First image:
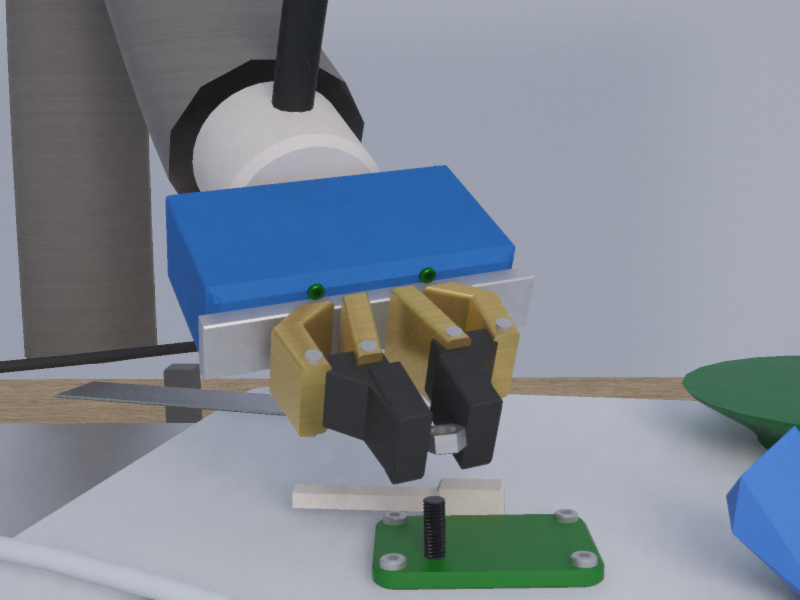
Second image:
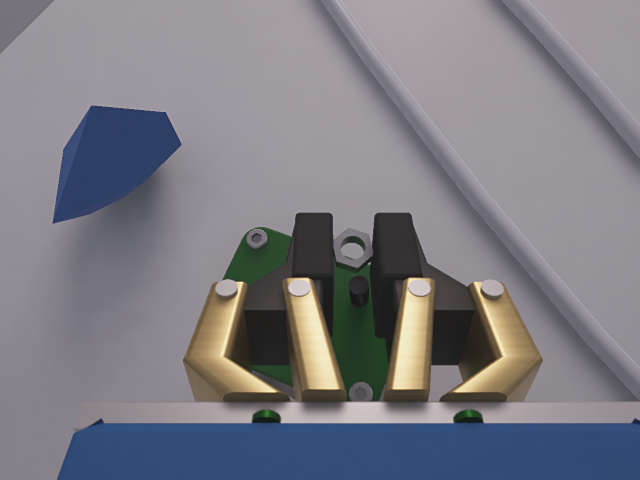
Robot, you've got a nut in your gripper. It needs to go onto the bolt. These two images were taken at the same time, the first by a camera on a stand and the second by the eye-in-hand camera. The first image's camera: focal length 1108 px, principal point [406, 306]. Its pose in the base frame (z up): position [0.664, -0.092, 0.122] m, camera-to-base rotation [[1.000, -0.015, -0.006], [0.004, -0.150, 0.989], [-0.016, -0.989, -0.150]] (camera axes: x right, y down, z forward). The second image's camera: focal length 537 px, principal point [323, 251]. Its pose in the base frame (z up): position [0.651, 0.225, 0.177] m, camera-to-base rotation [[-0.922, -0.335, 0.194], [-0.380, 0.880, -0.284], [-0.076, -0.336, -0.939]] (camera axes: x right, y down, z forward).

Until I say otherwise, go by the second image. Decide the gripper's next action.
Tilt the nut's tail end 4 degrees left, pivoting on its bottom. Shift the nut 1.3 mm right and 4.3 mm toward the camera. Then push it straight on.
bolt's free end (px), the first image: [434, 499]
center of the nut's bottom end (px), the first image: [445, 448]
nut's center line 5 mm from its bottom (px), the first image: [443, 430]
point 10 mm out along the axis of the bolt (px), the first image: [433, 462]
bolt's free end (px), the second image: [358, 284]
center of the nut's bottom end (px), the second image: [351, 254]
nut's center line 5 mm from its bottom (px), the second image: [352, 247]
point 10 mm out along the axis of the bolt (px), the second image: [358, 274]
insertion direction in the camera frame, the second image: [0.08, 0.34, 0.94]
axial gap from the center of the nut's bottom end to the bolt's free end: 14.4 mm
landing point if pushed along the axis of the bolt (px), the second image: [353, 270]
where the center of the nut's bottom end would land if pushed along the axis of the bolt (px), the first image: [445, 503]
